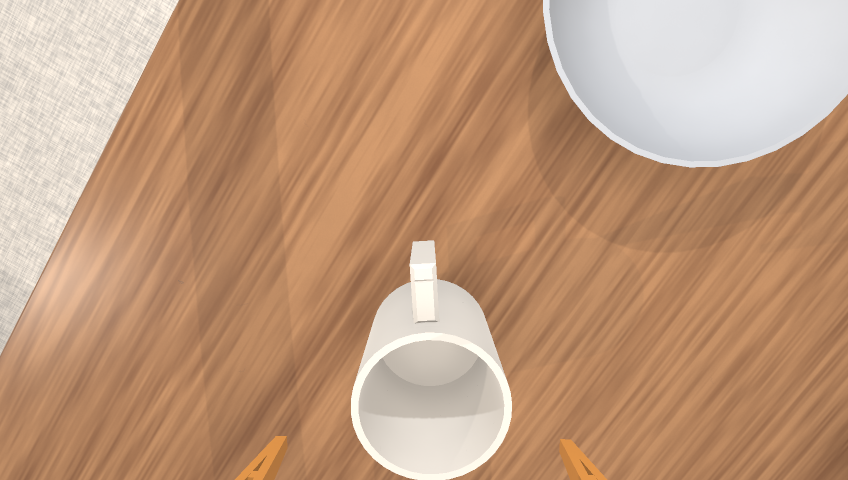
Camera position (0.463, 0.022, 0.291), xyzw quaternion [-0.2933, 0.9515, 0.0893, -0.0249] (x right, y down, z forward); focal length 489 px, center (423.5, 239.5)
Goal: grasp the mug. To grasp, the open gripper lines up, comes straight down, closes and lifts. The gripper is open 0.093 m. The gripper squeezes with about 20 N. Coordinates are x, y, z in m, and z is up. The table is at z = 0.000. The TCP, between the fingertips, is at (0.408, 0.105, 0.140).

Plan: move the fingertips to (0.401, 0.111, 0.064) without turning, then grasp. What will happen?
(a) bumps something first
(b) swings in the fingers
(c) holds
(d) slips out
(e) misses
c

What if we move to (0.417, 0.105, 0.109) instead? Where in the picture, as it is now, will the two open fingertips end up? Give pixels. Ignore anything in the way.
(289, 386) and (521, 388)
